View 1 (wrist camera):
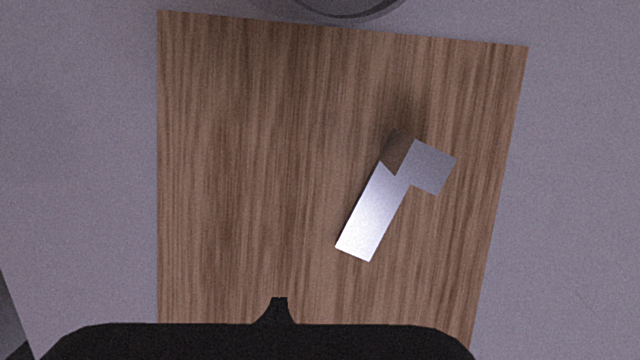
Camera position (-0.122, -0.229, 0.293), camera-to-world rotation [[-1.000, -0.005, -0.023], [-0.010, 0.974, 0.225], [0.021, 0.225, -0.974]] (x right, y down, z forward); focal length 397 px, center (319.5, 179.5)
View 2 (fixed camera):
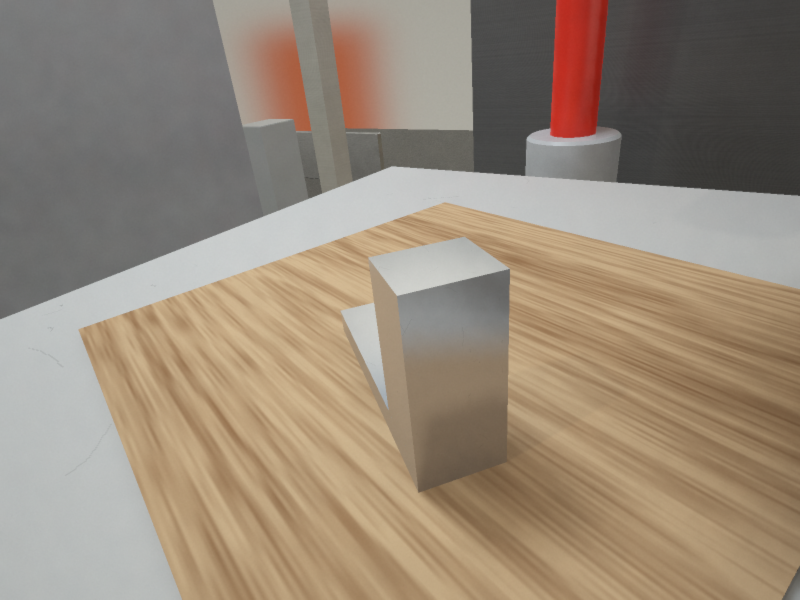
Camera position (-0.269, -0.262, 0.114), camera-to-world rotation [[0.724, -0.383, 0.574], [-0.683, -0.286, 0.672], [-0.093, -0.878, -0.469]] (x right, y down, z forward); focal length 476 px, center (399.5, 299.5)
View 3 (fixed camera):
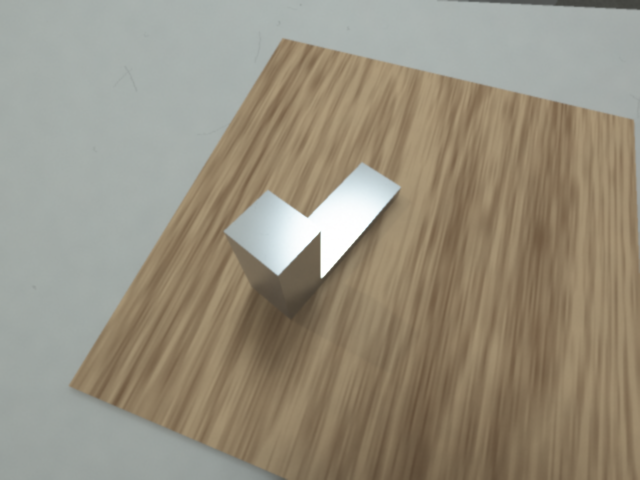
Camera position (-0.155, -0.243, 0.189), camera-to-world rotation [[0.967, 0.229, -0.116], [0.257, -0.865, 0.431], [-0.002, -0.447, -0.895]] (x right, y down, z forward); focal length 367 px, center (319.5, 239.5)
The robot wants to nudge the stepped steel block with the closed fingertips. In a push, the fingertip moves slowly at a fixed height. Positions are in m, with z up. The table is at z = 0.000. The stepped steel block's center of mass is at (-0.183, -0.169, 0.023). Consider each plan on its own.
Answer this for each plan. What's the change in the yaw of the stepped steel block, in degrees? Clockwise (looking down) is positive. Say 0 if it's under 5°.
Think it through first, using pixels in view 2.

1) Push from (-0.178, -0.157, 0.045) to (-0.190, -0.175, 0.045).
Center of mass: (423, 361)
Path: (404, 284) to (417, 317)
Looking along the push, its line passes 0.002 m right of the center of mass.
That leaves almost no lever to turn it.
Answer: 0

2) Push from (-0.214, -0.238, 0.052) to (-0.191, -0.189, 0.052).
Center of mass: (423, 361)
Path: (583, 460) to (447, 311)
Looking along the push, its line passes 0.001 m right of the center of mass.
That leaves almost no lever to turn it.
Answer: 0

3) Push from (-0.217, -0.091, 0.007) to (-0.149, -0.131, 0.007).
Center of mass: (423, 361)
Path: (231, 360) to (418, 324)
Looking along the push, its line passes 0.050 m left of the center of mass.
Pushing on the left turns it clockwise.
Answer: 34
